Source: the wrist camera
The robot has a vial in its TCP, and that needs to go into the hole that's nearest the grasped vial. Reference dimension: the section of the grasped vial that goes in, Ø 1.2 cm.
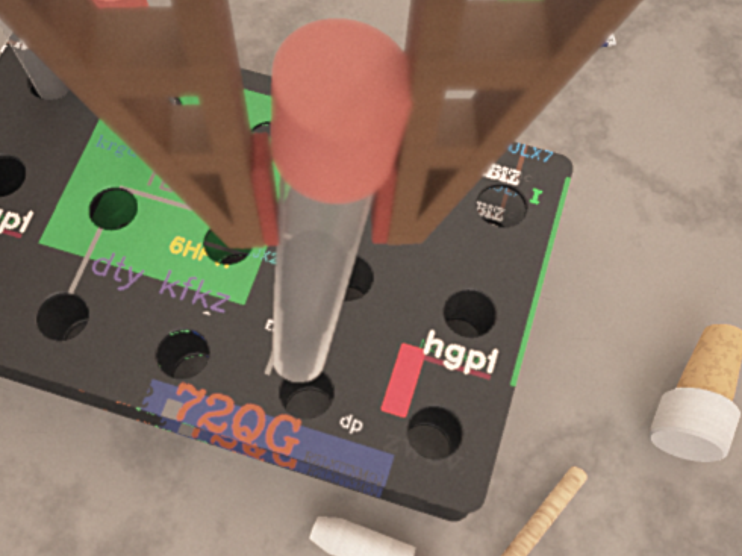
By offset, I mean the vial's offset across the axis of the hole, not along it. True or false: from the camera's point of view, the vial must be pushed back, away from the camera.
True

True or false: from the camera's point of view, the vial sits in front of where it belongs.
True

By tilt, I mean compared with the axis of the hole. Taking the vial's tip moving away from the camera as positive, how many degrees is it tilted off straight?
3°

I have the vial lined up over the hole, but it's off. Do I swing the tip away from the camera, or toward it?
Toward the camera.

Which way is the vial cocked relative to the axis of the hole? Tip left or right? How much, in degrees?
left, 6°

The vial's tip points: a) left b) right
a
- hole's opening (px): [306, 391]
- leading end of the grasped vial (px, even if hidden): [298, 358]
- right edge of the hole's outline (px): [333, 388]
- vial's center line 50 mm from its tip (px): [316, 247]
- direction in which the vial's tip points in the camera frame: [-0.11, 0.22, 0.97]
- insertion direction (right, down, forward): [0.00, 0.25, 0.97]
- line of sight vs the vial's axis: 20°
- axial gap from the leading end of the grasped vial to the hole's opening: 43.6 mm
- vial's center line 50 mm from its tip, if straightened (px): [280, 237]
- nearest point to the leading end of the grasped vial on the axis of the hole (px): [298, 331]
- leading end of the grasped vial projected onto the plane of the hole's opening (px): [306, 412]
